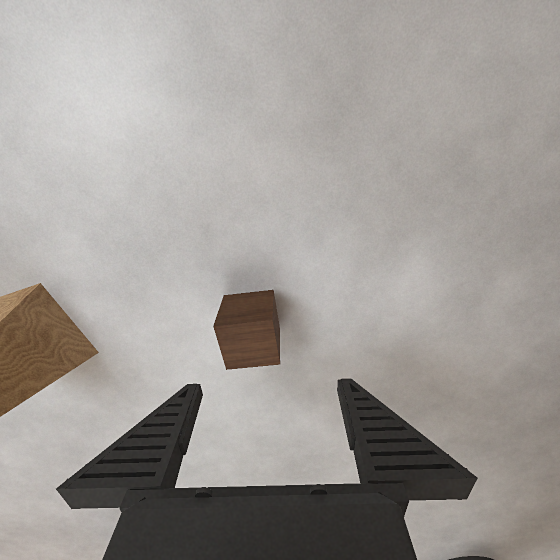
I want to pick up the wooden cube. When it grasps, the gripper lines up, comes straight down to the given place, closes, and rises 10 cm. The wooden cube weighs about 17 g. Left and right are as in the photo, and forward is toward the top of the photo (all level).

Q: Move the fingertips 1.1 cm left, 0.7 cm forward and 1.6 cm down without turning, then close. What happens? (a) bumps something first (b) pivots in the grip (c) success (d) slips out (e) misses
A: e

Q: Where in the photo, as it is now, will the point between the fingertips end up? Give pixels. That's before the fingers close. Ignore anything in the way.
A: [248, 351]

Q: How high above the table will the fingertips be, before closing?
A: 3.6 cm
